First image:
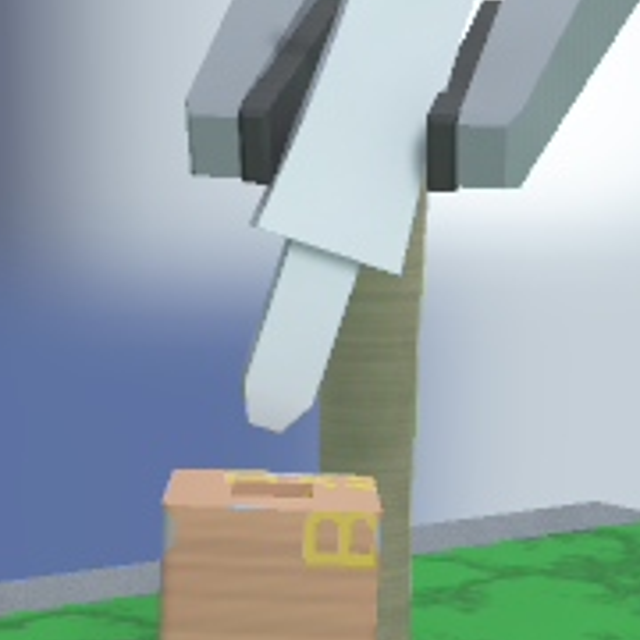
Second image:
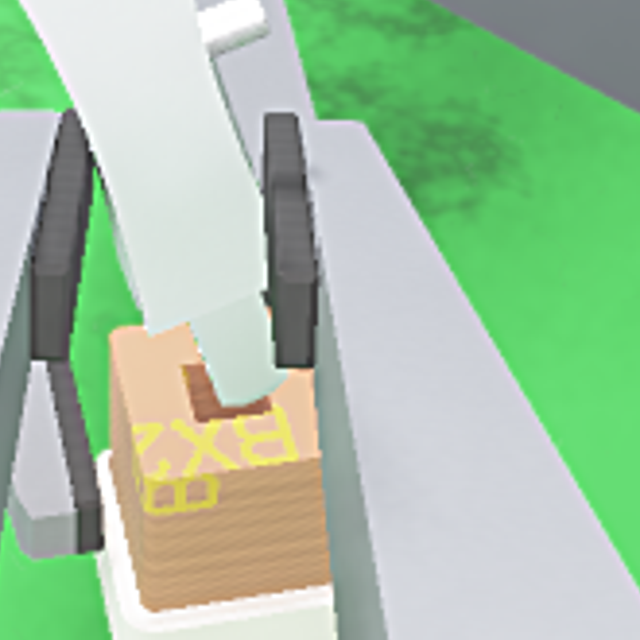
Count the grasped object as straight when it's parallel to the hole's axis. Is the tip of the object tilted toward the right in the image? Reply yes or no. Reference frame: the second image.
yes

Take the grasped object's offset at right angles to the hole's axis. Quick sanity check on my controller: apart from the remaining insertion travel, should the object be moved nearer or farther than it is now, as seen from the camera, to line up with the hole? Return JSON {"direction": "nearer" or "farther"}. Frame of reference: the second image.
{"direction": "farther"}

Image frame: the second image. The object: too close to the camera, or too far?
Too close

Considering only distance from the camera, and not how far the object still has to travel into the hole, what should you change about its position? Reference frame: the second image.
Move it farther from the camera

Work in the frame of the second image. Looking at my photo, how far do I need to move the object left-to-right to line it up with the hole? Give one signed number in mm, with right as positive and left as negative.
-2.0 mm

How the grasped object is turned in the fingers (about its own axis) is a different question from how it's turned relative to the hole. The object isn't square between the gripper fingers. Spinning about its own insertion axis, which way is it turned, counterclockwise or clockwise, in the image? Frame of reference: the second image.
counterclockwise

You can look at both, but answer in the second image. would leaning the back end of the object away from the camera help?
yes

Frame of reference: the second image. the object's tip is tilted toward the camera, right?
no
